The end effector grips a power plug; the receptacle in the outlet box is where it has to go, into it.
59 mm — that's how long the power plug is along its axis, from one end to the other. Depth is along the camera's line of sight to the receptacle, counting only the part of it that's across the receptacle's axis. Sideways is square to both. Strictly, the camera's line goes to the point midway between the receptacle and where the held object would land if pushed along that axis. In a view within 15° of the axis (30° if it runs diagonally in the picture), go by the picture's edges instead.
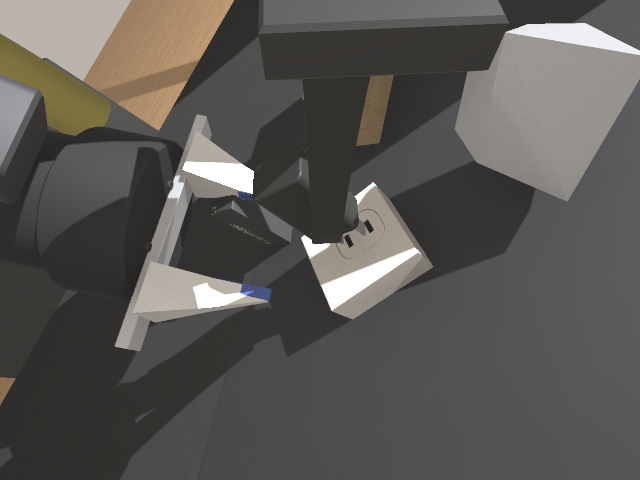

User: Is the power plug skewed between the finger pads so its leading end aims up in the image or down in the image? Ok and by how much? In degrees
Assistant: down, 3 deg
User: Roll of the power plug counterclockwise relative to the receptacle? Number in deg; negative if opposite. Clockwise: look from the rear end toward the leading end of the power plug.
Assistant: -19
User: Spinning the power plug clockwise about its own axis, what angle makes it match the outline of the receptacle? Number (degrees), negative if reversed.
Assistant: -19
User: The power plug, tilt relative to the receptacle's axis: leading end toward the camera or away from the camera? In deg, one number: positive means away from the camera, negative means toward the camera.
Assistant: -4
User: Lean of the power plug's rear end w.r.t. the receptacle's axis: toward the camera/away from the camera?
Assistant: away
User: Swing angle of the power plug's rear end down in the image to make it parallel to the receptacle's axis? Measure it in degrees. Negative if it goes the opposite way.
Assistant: 1
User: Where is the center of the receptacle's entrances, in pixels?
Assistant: [358, 233]
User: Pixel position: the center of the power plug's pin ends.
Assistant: [353, 234]
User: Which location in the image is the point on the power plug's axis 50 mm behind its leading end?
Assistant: [289, 184]
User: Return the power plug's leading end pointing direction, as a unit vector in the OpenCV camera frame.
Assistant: [0.58, 0.40, 0.71]
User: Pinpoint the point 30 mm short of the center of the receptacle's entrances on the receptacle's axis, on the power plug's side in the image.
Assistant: [327, 209]
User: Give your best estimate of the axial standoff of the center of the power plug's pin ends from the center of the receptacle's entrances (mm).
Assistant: 4.3 mm
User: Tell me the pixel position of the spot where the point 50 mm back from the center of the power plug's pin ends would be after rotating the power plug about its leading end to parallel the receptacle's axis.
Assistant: [293, 189]
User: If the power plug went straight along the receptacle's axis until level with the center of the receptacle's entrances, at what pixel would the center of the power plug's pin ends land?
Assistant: [357, 237]
